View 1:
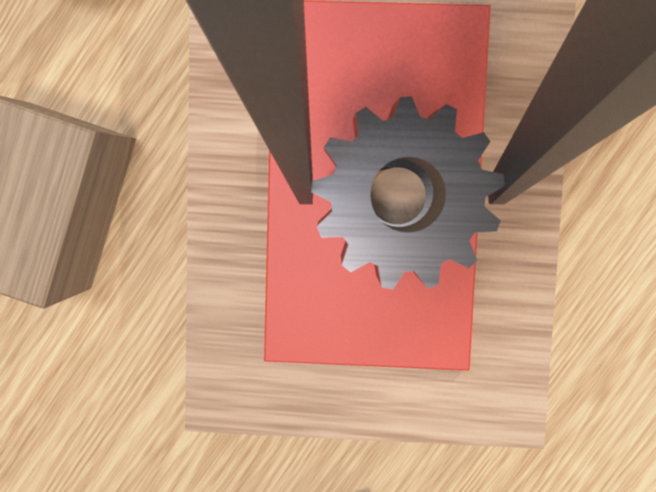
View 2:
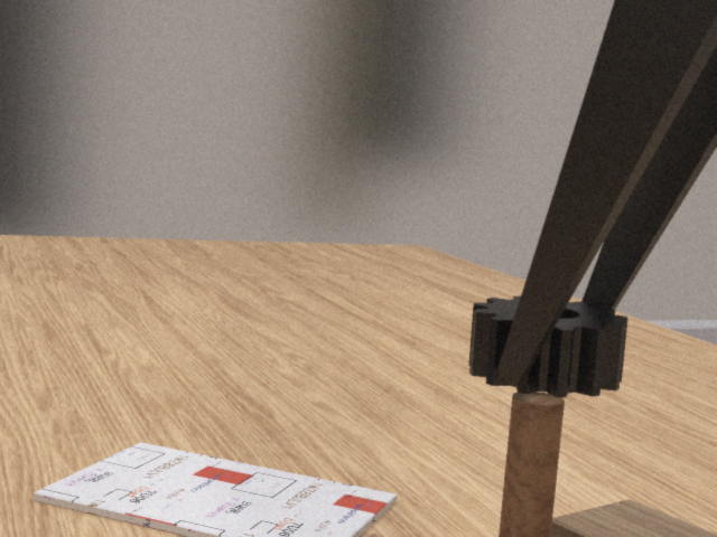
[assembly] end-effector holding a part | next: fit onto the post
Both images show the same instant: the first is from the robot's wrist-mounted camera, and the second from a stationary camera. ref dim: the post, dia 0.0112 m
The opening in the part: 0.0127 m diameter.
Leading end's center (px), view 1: x=399, y=193
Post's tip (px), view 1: x=397, y=196
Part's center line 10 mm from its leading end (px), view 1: x=405, y=194
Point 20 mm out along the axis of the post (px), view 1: x=404, y=199
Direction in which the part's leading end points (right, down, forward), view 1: [0.00, -0.10, 0.99]
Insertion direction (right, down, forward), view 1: [0.04, -0.10, 0.99]
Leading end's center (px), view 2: x=544, y=375
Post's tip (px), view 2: x=538, y=398
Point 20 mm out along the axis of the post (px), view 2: x=547, y=306
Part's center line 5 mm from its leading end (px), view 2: x=546, y=352
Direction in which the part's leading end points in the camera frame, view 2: [-0.05, 0.98, 0.18]
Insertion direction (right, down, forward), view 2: [-0.07, 0.99, 0.14]
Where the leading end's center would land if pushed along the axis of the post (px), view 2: x=541, y=398
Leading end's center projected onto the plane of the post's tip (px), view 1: x=397, y=192

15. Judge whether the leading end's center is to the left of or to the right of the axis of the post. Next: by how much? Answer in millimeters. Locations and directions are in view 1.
0.0 mm

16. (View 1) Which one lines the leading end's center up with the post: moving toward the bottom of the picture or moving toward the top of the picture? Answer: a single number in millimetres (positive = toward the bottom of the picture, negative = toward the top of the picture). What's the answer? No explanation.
+0.8

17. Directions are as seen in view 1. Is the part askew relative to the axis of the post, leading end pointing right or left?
Left

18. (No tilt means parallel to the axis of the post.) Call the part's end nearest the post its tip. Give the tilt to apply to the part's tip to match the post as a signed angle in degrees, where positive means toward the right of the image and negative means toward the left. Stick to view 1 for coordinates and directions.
+2°
